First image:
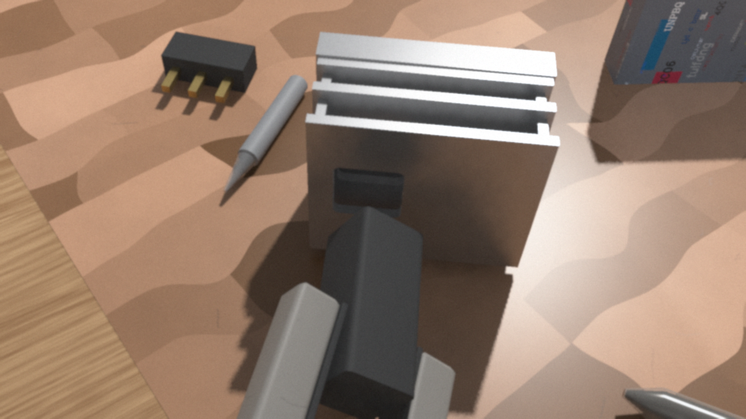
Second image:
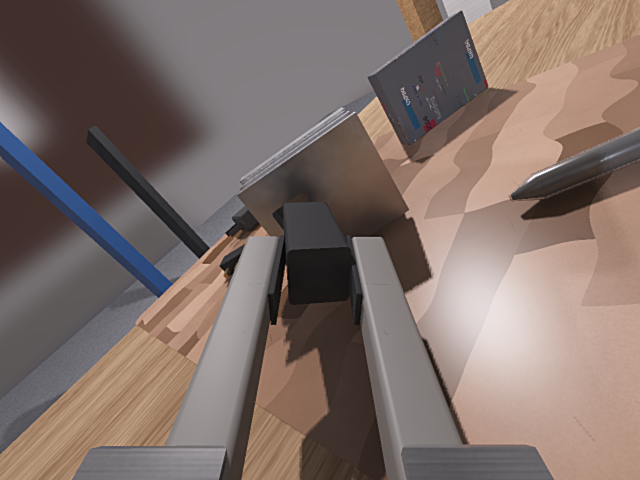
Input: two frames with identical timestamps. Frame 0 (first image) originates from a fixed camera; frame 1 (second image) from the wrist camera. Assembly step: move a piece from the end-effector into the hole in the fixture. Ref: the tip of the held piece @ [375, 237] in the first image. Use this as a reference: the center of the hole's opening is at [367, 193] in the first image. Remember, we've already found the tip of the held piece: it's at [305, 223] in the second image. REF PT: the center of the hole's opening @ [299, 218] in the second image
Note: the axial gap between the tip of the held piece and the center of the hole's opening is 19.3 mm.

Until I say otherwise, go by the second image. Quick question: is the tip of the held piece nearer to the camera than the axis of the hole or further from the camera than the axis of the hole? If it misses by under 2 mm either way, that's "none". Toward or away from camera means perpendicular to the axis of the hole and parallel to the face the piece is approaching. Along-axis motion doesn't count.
Nearer
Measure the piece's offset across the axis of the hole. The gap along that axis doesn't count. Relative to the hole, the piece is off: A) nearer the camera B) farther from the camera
A
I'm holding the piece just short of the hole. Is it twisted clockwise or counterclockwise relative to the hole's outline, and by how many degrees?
Clockwise, 33 degrees.
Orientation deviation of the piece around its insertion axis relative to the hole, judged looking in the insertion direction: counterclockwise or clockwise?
clockwise
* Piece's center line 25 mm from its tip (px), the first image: [367, 304]
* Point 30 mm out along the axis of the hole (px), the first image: [358, 267]
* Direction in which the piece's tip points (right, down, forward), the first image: [0.08, -0.77, 0.63]
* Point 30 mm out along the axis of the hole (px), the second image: [303, 239]
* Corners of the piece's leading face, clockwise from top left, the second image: [282, 203], [327, 201], [327, 242], [284, 244]
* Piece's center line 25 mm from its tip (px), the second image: [310, 243]
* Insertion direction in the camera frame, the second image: [-0.13, -0.40, 0.91]
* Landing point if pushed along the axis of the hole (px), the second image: [302, 211]
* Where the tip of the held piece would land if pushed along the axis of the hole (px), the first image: [379, 190]
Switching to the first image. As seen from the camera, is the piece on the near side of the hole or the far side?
near
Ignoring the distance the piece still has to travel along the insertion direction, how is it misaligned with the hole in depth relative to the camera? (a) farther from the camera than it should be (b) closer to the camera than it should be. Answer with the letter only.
b
